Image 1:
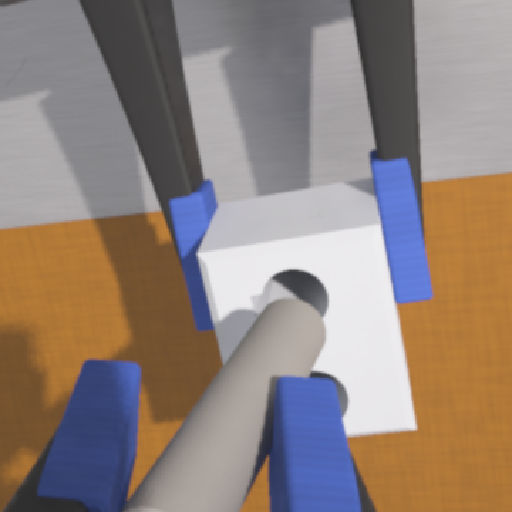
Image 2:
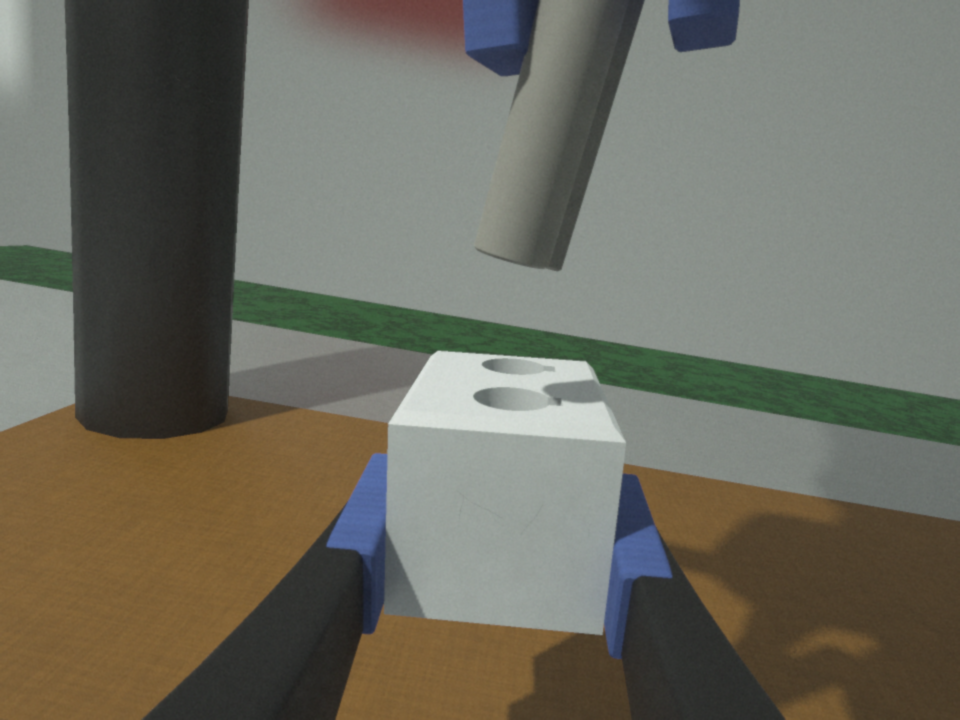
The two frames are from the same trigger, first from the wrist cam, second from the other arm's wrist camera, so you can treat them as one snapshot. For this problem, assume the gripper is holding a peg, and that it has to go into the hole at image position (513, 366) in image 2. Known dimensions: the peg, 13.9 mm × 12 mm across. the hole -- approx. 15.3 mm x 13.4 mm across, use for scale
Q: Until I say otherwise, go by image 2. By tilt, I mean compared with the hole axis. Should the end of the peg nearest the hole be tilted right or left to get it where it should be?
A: right

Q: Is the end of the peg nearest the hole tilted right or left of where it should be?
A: left

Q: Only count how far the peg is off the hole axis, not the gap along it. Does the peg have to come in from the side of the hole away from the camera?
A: No

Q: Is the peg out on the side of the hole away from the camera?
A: No

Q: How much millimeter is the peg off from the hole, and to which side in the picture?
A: 1.9 mm to the left
